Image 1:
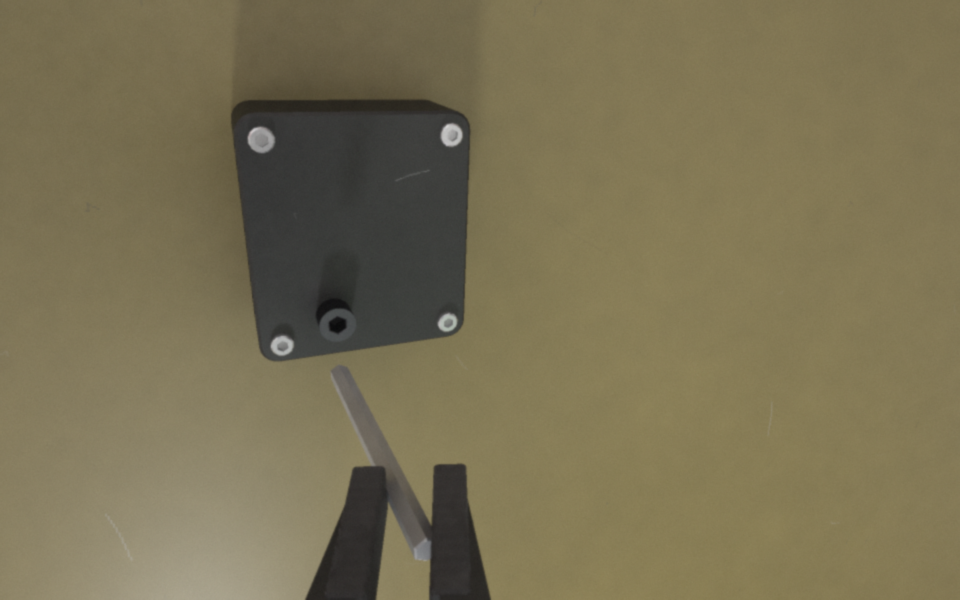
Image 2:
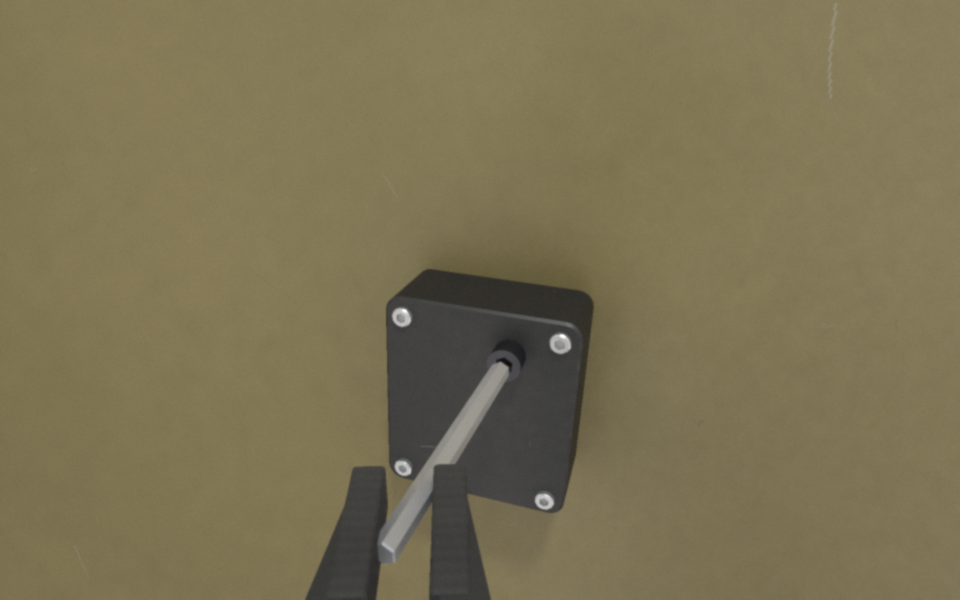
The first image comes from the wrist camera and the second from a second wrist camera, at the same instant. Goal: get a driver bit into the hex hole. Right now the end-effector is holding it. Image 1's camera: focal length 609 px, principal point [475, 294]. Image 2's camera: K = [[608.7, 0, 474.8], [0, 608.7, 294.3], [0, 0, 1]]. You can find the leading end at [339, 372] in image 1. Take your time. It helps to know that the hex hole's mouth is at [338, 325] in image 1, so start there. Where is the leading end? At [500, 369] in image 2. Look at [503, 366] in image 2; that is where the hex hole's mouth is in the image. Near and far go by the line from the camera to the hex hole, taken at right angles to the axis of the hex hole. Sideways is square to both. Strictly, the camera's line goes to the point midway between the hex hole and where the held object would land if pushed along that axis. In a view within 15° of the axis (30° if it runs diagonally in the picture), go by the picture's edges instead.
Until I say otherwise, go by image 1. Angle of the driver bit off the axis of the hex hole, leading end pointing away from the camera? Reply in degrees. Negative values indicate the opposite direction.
1
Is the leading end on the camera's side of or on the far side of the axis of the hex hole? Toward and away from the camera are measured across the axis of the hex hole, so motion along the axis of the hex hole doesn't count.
far side
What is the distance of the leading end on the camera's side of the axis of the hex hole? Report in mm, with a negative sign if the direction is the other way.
-5
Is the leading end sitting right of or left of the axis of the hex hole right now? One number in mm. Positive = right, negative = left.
-4
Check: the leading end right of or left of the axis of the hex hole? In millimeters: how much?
left, 4 mm
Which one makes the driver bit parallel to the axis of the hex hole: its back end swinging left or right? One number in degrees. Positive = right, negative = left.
-3
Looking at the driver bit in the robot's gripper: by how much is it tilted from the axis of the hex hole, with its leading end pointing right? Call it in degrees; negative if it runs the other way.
-3
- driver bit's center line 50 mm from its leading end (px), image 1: [409, 514]
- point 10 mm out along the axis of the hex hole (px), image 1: [345, 343]
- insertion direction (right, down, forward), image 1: [-0.37, -0.39, 0.85]
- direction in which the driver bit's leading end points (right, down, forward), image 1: [-0.42, -0.36, 0.84]
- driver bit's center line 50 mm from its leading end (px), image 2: [406, 516]
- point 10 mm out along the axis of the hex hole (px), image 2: [493, 385]
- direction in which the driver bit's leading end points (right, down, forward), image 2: [0.34, -0.37, 0.86]
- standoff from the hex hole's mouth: 12 mm
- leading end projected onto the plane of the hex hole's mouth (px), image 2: [513, 346]
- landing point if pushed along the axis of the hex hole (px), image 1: [330, 347]
